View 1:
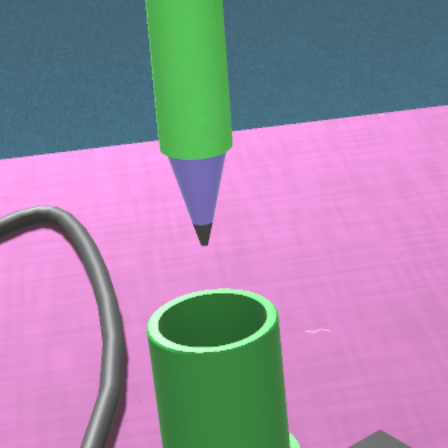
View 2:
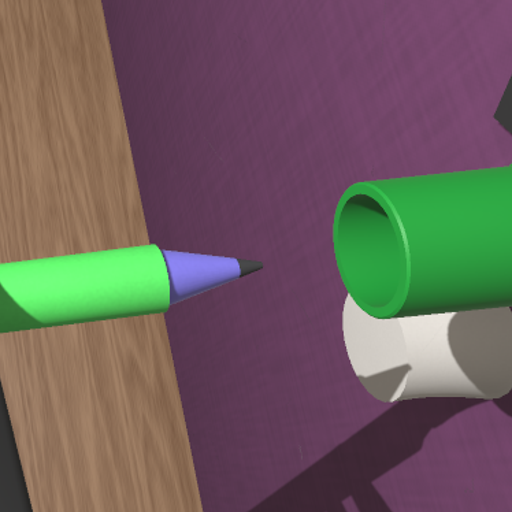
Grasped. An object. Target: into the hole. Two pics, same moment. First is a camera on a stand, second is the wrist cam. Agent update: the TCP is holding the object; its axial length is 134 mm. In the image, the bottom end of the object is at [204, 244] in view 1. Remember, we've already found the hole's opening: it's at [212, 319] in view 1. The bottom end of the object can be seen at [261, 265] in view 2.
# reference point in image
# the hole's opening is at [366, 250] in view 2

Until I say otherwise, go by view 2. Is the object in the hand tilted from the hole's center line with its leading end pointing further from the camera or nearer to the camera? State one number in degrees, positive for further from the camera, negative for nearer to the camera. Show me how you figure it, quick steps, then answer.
If it were straight, the object would be seen about 69° from end-on
It's seen about 68° from end-on
Its back end leans 69 - 68 = 1° nearer to the camera, so its leading end points further from the camera
Final answer: 1
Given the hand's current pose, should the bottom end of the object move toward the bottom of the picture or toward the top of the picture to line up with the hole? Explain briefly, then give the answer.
Leading end at [261, 265], hole at [366, 250]
Gap along the axis ≈ 17.7 mm
Pushed straight in, it lands at [357, 255]
Its miss has a component of 3.7 px toward the bottom of the picture
Scale that way ≈ 5.49 px/mm
Offset = 3.7 / 5.49 = 0.7 mm
Final answer: up
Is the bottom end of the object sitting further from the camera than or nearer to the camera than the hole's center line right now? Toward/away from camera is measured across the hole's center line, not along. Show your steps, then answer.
View 2: leading end at [261, 265], hole at [366, 250]
View 1: leading end at [204, 244], hole at [212, 319]
Let g be the gap along the axis, d the offset away from view 2's camera, and s the offset downward in view 2
s ≈ 0.7 mm
In view 2 it looks 17.4 mm out along the axis: 0.89 g + 0.46 d = 17.4
In view 1 it looks 13.7 mm out along the axis: 0.87 g - 0.48 d - 0.08 s = 13.7
Solving: g = 17.7 mm, d = 3.5 mm
Final answer: further
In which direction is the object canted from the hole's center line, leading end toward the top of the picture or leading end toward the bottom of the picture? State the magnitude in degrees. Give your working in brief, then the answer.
Leading end at [261, 265]
30 mm back along its center line: [102, 285]
If it were straight, that would be at [101, 281]
The difference has a component of 3.6 px toward the bottom of the picture
At about 5.36 px/mm, that's 3.6 / 5.36 = 0.7 mm
Its back end leans asin(0.7 / 30) = 1° that way, so its leading end points toward the top of the picture
Final answer: up, 1 deg
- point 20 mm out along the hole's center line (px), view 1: [202, 224]
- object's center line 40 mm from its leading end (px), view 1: [186, 33]
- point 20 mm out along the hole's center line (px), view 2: [255, 262]
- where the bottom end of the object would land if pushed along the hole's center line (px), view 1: [213, 328]
